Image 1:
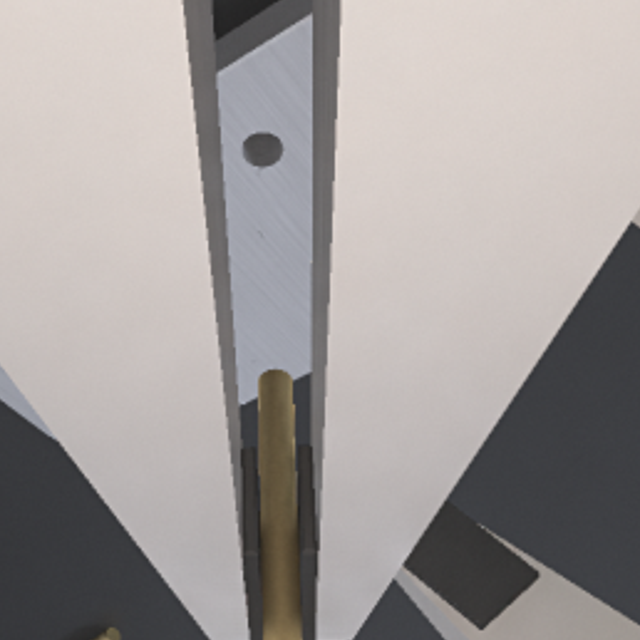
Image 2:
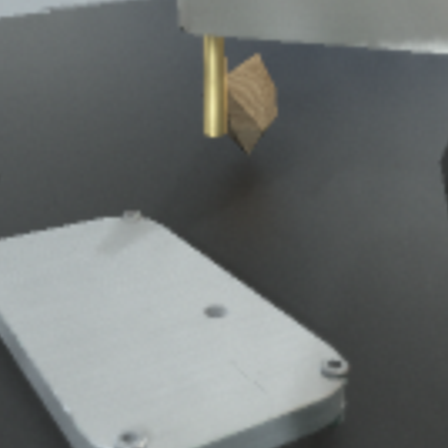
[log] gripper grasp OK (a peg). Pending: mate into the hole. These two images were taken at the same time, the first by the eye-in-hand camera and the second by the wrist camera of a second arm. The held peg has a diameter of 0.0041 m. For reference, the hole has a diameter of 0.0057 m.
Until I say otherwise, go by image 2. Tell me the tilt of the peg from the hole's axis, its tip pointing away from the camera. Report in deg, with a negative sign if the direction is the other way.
0
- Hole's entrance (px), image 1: (262, 149)
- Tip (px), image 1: (275, 380)
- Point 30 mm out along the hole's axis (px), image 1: (267, 314)
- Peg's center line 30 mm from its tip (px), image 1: (281, 595)
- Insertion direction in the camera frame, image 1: [-0.03, -0.86, 0.50]
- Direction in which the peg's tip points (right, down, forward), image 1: [-0.02, -0.87, 0.50]
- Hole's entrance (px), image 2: (216, 311)
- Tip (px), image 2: (214, 133)
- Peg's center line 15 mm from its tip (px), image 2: (214, 57)
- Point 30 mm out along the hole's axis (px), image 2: (215, 182)
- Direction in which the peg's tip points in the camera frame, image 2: [0.00, 0.93, 0.37]
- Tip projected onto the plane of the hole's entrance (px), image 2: (215, 313)
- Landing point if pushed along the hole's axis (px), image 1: (267, 150)
